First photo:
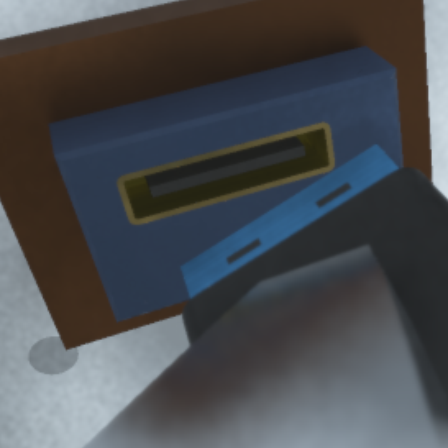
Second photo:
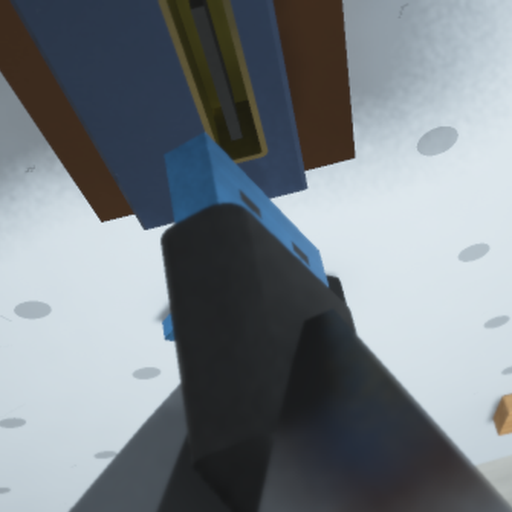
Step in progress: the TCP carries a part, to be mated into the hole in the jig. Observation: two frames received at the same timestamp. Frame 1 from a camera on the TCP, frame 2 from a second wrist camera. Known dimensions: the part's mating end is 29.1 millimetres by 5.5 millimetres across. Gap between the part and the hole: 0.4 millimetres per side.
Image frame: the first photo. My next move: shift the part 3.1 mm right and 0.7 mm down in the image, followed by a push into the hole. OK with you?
Not yet. That move goes the wrong way. Swing the part's tail end 2° right, pivoting on its leading end. Turn it 19° clockwise, as seen from its tail end. Shift the part 3.1 mm left and 0.7 mm down in the image. Then slide it straight in.
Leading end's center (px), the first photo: (287, 220)
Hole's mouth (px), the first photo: (231, 173)
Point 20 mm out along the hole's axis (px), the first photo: (269, 237)
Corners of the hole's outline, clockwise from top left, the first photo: (122, 181), (324, 127), (329, 165), (135, 219)
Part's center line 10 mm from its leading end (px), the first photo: (310, 258)
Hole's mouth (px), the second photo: (220, 85)
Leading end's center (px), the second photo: (251, 207)
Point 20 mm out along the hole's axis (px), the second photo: (246, 207)
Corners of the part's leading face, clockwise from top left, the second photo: (163, 153), (204, 129), (319, 249), (285, 265)
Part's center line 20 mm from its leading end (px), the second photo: (280, 344)
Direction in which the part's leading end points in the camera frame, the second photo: [-0.19, -0.88, 0.44]
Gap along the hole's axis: 17.9 mm
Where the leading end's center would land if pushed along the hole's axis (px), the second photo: (228, 101)
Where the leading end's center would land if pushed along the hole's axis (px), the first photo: (251, 165)
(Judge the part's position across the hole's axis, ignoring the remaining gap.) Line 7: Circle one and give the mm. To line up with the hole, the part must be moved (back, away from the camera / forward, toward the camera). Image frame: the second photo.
Forward, toward the camera, 3.1 mm
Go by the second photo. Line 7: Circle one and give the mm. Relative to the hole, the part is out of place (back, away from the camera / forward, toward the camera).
Back, away from the camera, 3.1 mm
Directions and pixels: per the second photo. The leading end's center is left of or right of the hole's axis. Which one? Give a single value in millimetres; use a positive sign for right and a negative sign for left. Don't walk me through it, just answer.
0.6
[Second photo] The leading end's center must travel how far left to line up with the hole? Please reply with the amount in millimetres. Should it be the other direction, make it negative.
0.6
